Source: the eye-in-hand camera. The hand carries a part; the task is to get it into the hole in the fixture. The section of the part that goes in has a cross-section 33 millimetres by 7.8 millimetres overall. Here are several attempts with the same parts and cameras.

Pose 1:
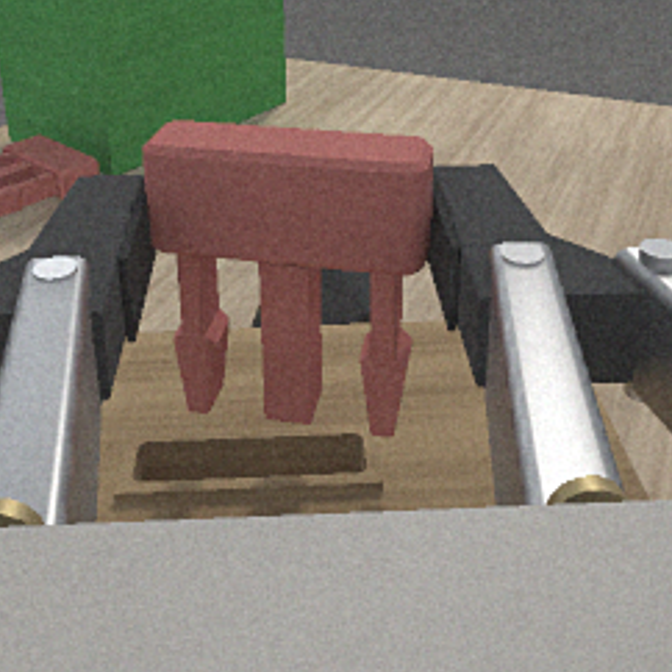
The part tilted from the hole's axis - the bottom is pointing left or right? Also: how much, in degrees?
0 degrees
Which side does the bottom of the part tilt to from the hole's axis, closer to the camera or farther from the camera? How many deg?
0 degrees

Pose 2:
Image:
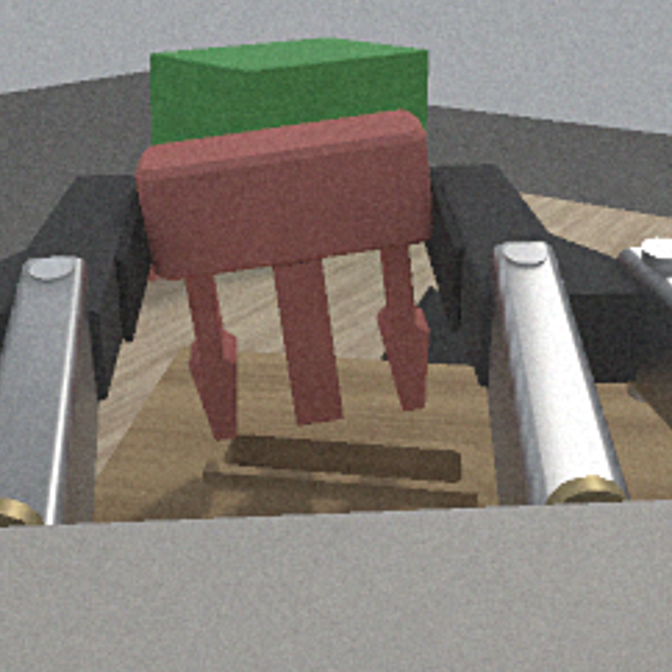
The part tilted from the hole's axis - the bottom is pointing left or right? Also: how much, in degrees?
7 degrees right
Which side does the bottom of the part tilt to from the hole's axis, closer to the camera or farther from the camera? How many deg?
9 degrees farther

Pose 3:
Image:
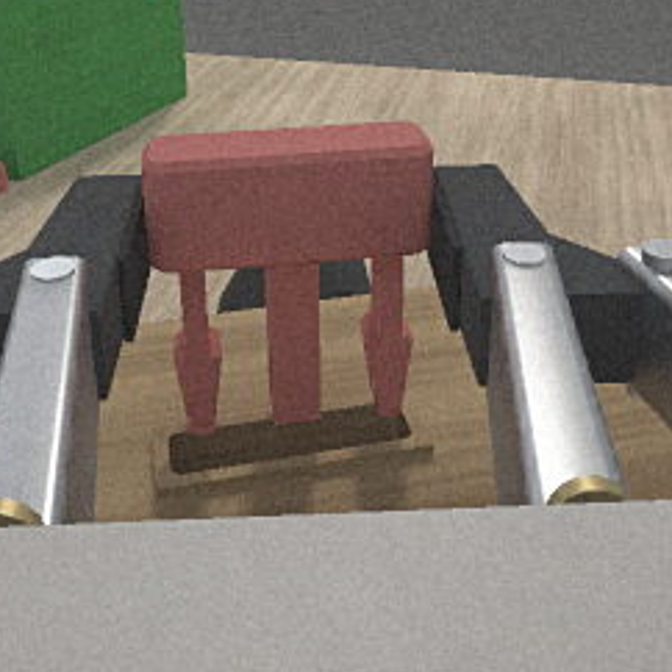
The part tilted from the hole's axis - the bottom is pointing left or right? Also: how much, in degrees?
0 degrees
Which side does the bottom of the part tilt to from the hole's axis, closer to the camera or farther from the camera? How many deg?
0 degrees

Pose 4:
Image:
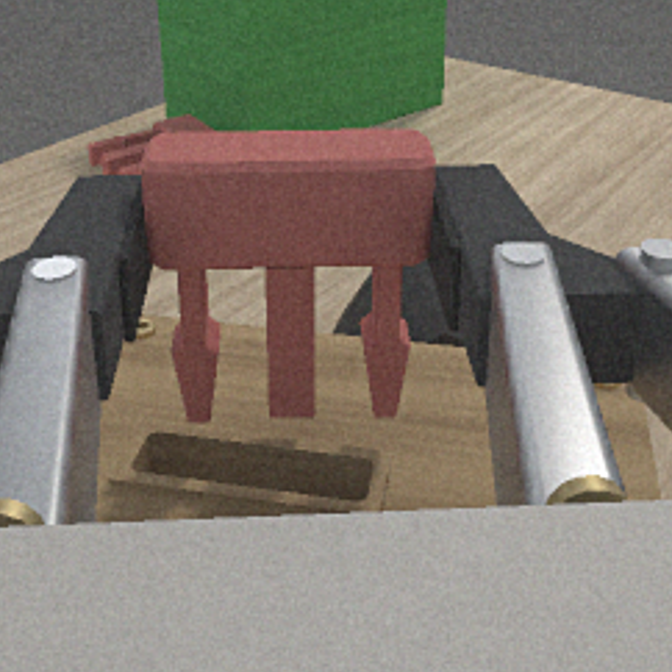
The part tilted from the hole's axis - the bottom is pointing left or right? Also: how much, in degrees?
1 degree left
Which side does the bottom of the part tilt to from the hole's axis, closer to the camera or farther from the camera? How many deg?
3 degrees farther

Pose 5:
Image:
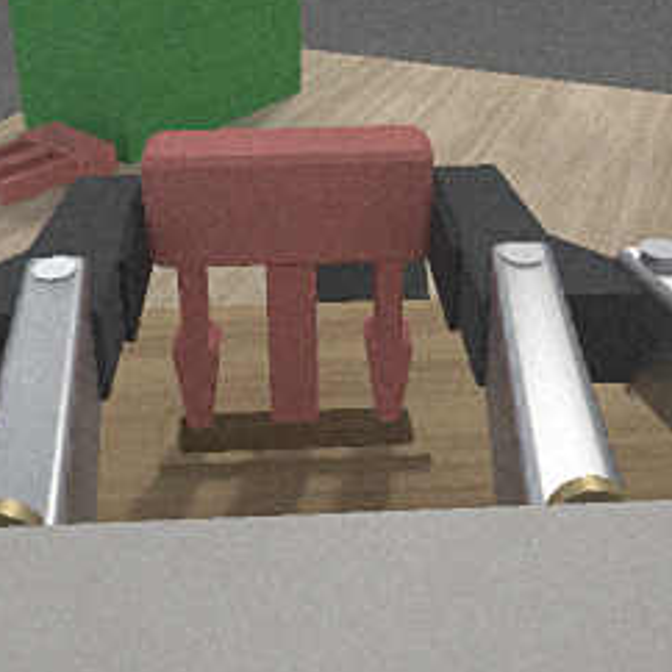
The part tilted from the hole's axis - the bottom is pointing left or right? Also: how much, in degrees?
0 degrees
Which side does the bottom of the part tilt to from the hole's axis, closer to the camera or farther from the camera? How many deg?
0 degrees

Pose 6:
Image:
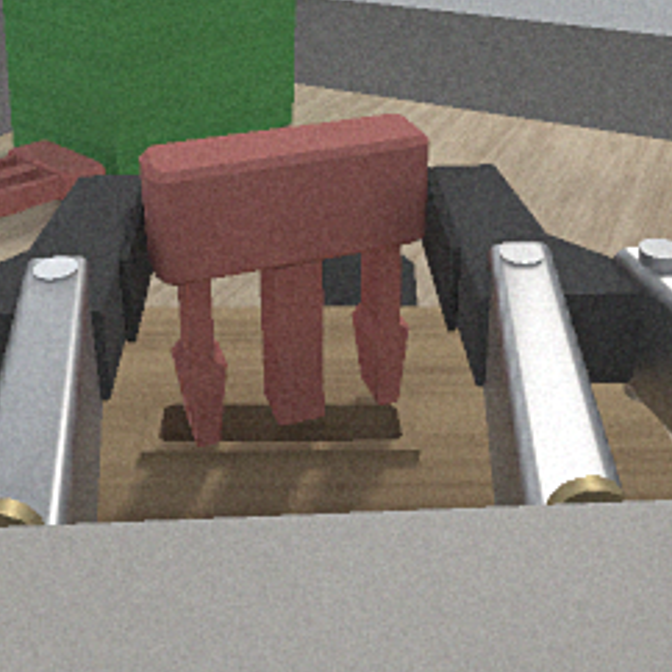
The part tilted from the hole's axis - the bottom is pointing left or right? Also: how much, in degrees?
2 degrees right
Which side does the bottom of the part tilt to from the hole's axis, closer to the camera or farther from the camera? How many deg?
3 degrees farther

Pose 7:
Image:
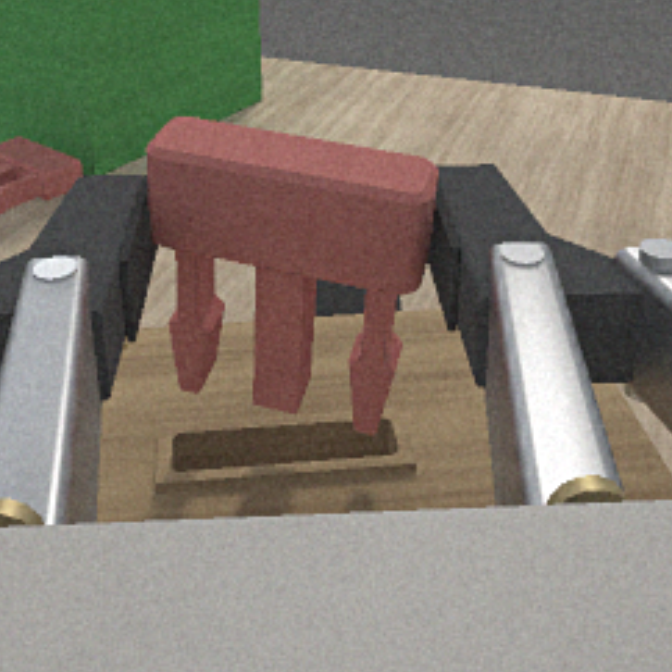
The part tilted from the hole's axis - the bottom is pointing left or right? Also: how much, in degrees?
3 degrees left
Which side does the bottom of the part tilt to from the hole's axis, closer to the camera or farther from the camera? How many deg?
8 degrees farther

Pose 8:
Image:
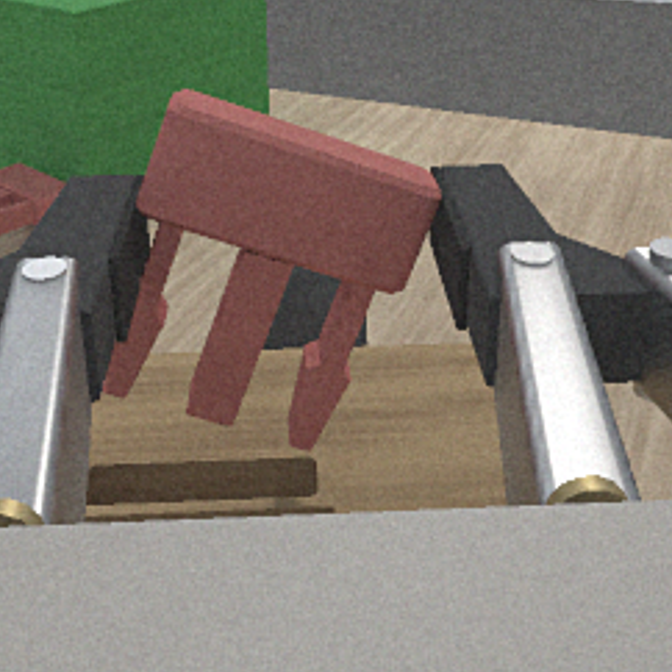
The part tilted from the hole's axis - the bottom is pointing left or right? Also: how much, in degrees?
21 degrees left
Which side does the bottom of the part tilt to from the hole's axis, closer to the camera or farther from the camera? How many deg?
2 degrees closer
